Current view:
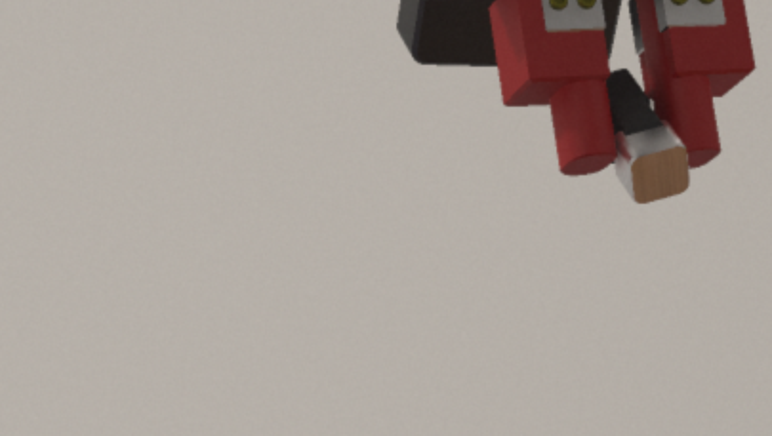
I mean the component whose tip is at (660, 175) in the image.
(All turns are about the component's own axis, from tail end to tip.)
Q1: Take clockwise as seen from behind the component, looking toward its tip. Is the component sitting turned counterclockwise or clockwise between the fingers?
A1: clockwise
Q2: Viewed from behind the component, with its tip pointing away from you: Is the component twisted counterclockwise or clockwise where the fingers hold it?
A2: clockwise
